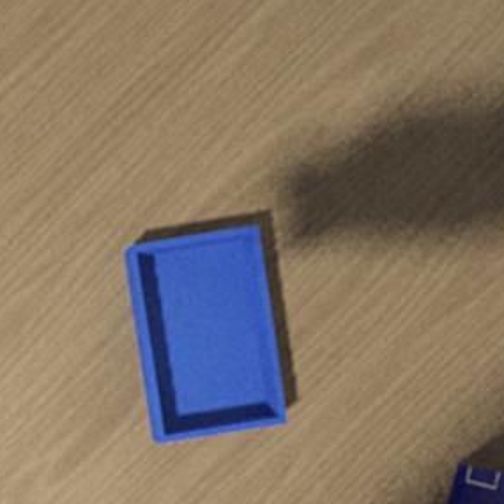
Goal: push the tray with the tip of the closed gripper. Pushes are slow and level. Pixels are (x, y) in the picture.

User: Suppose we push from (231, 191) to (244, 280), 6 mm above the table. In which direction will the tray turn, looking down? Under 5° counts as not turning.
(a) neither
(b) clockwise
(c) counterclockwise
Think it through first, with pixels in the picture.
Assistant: In the picture, it goes mostly down.
The center of mass is at (201, 336).
The push's line passes right of the center of mass.
Pushing down, right of the center of mass, turns it clockwise.
Answer: b
